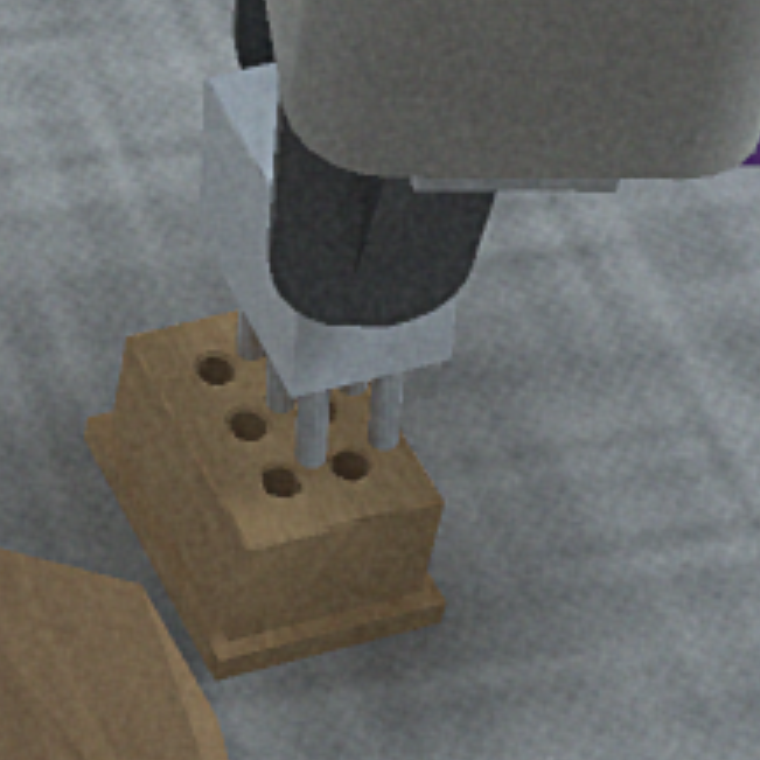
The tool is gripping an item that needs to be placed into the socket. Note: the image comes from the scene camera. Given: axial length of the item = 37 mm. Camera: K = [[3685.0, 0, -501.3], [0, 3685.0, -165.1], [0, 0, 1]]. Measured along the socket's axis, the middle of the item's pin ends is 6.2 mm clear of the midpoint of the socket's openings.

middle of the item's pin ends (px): [316, 393]
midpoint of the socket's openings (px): [282, 415]
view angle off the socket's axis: 41 degrees
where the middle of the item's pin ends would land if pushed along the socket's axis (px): [307, 431]
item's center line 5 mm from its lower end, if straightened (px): [323, 362]

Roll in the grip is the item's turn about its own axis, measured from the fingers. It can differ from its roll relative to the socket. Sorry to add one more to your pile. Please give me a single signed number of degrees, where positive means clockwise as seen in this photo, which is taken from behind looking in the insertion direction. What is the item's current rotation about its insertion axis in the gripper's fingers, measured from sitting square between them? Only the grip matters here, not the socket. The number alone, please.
-15

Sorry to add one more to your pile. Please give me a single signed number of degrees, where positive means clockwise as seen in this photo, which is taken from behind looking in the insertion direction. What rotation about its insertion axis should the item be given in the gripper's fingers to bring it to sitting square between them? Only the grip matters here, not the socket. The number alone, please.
15

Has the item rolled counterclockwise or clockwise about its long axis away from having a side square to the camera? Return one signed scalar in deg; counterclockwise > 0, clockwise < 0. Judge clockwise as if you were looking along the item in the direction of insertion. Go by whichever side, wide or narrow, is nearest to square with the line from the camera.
25

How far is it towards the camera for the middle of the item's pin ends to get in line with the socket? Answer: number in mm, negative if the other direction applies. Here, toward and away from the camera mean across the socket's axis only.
-1.5

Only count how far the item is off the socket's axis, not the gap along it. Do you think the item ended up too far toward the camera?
Yes

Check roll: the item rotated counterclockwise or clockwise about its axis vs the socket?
clockwise
